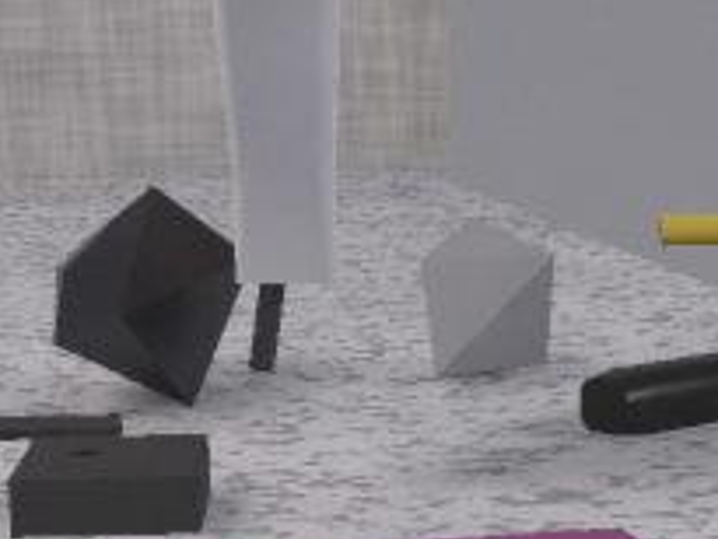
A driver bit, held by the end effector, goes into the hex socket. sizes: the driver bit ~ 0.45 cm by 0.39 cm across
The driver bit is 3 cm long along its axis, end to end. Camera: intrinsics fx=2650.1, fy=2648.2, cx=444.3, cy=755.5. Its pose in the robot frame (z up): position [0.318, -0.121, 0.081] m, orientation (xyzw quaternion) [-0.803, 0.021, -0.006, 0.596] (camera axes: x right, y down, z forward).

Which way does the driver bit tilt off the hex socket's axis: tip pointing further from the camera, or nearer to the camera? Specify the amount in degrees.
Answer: Hard to tell from this view: probably between 17 deg nearer and 11 deg further. A closer look or another angle would help.
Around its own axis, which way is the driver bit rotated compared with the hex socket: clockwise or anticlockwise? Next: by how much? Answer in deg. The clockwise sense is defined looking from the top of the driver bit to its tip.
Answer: Hard to tell from this view: probably between 46 deg clockwise and 10 deg anticlockwise. I'd look again from closer, or from another side.
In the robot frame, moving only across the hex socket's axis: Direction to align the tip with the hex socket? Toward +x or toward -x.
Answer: -x
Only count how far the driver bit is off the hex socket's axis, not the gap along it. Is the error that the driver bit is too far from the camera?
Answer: Yes
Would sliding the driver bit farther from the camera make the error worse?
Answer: Yes
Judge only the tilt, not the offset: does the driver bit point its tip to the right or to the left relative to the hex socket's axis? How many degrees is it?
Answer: left, 9 deg
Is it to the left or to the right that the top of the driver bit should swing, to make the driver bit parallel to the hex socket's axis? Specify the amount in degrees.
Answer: left, 9 deg
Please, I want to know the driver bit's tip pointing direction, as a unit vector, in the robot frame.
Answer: [-0.16, 0.02, -0.99]
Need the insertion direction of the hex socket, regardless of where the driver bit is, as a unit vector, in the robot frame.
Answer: [0.00, 0.00, -1.00]
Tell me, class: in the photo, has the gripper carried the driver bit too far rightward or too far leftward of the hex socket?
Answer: It has carried it too far rightward.
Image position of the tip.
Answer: (261, 369)
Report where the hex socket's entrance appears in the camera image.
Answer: (84, 453)
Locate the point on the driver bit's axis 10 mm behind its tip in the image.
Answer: (269, 305)
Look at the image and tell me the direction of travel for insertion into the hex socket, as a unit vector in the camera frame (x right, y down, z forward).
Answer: [0.02, 0.96, 0.29]
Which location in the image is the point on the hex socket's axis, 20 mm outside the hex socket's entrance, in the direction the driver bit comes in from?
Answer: (76, 321)
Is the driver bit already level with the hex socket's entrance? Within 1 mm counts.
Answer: no
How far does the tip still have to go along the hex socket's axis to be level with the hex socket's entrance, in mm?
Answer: 10.3 mm
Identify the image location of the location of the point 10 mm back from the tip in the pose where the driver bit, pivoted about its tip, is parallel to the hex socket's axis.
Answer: (259, 305)
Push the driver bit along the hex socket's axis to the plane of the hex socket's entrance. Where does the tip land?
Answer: (263, 435)
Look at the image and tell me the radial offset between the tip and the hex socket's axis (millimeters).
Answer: 29.7 mm
